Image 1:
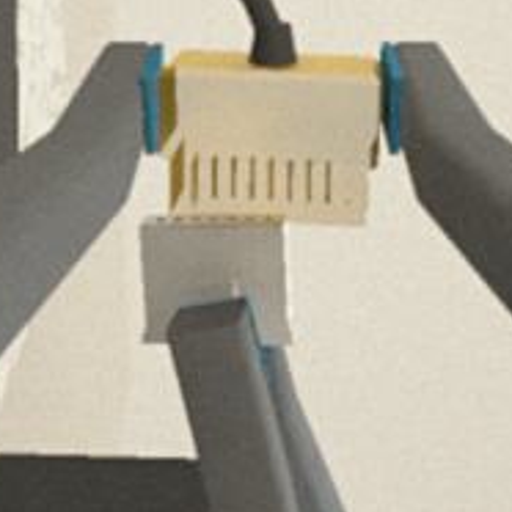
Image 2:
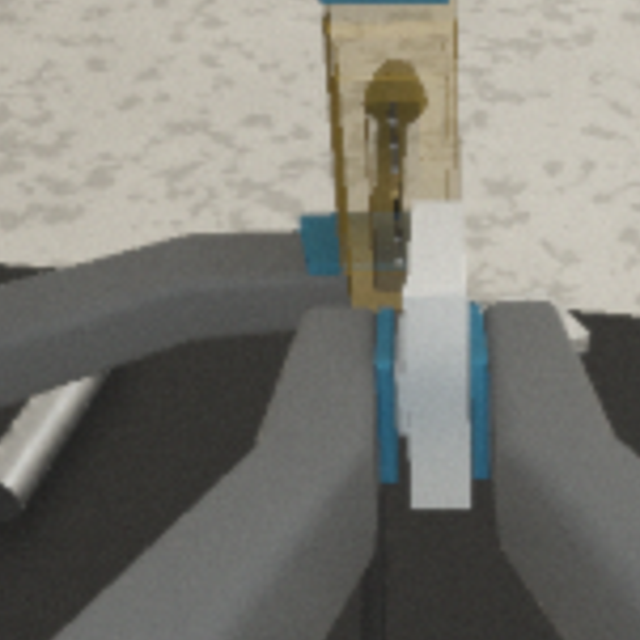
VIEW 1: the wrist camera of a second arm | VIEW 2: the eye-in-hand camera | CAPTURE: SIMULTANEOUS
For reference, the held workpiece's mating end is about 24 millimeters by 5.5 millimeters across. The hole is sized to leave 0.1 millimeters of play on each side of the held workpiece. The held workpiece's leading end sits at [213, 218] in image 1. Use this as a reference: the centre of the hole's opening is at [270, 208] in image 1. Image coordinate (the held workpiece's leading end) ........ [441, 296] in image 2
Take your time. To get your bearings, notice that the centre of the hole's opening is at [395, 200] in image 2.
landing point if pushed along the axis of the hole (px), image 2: [440, 274]
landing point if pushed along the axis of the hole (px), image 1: [213, 194]
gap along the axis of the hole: 4.2 mm
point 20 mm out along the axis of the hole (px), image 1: [268, 324]
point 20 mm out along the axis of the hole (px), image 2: [395, 307]
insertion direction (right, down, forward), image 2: [-0.03, -0.53, 0.85]
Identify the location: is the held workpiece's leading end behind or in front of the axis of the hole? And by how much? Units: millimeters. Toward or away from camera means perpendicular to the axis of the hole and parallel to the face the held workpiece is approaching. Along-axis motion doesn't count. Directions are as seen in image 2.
9.9 mm behind
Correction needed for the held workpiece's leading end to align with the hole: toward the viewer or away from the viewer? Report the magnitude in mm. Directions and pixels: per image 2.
9.9 mm toward
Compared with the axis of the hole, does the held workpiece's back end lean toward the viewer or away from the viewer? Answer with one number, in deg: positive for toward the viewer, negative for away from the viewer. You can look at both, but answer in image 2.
3.8
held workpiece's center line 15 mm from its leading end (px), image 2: [439, 373]
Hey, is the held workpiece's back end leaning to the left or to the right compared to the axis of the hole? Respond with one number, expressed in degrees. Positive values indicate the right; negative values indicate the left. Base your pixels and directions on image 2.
-2.2
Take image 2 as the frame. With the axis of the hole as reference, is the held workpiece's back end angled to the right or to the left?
left
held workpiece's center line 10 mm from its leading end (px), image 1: [216, 276]
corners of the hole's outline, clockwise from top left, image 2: [363, 103], [418, 101], [425, 290], [374, 292]
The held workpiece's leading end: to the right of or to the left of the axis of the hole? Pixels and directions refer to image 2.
right
